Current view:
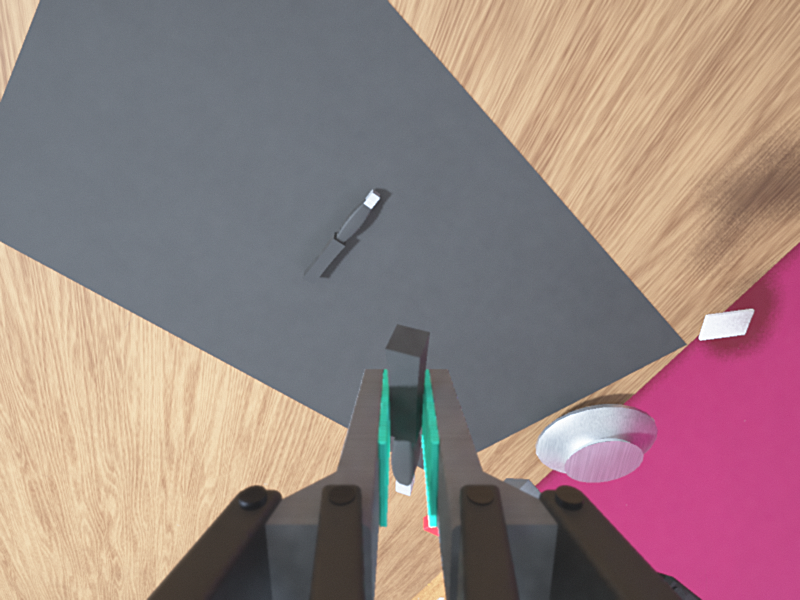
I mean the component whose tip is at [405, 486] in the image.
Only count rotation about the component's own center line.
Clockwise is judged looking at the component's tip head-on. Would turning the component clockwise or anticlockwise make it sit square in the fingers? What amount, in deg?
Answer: Clockwise, 19°

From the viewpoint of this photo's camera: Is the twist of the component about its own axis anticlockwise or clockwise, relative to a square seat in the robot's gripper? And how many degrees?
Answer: Clockwise, 19°

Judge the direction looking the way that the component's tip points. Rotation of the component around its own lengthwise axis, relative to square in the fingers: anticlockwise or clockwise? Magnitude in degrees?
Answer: Clockwise, 19°

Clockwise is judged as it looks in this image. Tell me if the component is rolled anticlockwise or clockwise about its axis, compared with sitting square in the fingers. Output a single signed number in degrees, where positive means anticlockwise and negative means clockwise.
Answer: -19
